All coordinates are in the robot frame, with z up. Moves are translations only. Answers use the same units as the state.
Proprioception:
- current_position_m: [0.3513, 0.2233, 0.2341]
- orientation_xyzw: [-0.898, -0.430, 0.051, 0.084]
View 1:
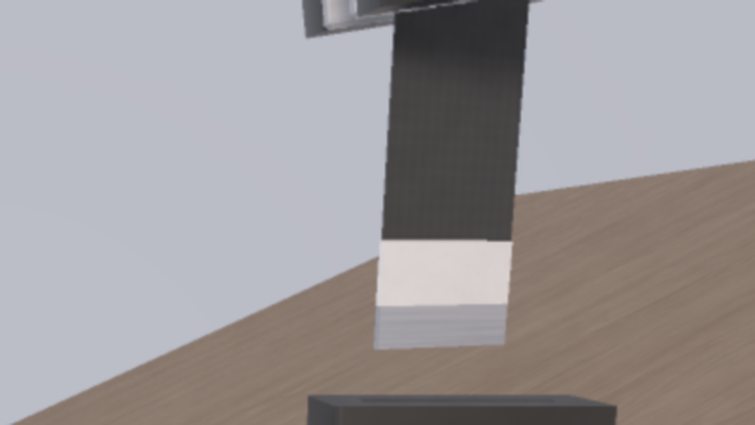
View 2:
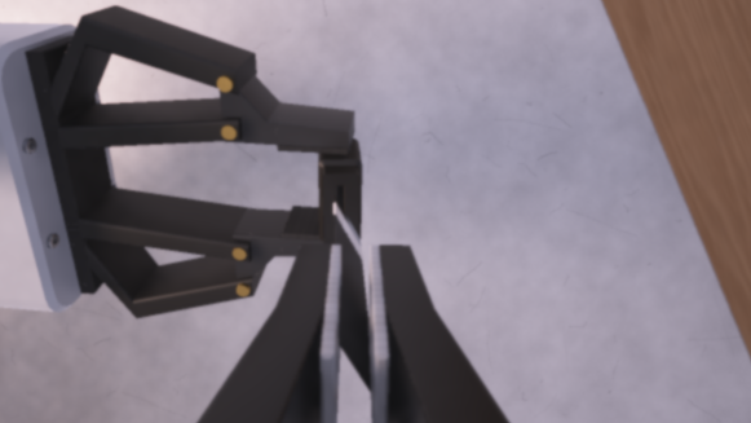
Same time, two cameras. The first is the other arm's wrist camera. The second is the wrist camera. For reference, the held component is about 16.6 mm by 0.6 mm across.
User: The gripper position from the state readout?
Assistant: [0.3513, 0.2233, 0.2341]
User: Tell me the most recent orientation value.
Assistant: [-0.898, -0.430, 0.051, 0.084]
